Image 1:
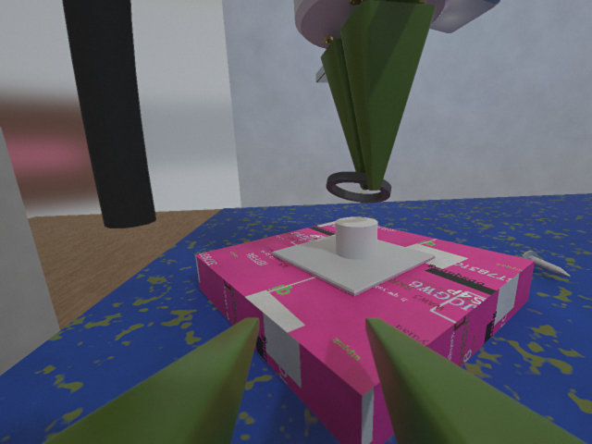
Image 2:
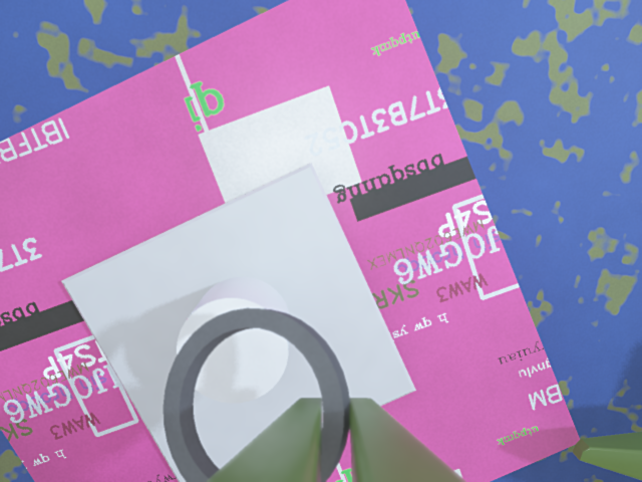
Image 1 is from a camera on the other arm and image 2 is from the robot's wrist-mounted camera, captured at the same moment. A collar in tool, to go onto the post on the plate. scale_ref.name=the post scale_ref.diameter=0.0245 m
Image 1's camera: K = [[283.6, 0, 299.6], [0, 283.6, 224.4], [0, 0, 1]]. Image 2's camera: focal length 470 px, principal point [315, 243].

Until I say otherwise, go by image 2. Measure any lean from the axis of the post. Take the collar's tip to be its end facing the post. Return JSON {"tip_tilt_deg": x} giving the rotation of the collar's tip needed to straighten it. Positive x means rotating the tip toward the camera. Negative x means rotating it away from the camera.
{"tip_tilt_deg": 14.3}
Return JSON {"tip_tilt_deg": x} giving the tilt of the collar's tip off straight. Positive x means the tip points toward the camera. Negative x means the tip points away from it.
{"tip_tilt_deg": -14.3}
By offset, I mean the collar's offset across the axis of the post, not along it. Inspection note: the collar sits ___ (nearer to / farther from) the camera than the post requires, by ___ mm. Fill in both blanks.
Farther from, 0.7 mm
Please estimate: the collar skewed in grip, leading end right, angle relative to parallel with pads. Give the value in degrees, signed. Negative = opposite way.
17.0
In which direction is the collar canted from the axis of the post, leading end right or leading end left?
right
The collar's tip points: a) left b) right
b
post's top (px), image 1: [356, 221]
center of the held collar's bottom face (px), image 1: [357, 192]
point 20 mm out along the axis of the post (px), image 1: [356, 187]
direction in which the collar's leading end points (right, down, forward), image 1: [-0.21, 0.96, -0.18]
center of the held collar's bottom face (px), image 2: [258, 405]
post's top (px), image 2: [232, 351]
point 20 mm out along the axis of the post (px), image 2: [216, 396]
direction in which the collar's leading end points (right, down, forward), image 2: [0.33, 0.17, 0.93]
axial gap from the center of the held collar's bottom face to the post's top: 18.5 mm
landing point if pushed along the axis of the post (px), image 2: [265, 362]
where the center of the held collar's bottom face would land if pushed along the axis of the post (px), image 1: [356, 225]
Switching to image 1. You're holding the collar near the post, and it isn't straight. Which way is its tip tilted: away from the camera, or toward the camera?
toward
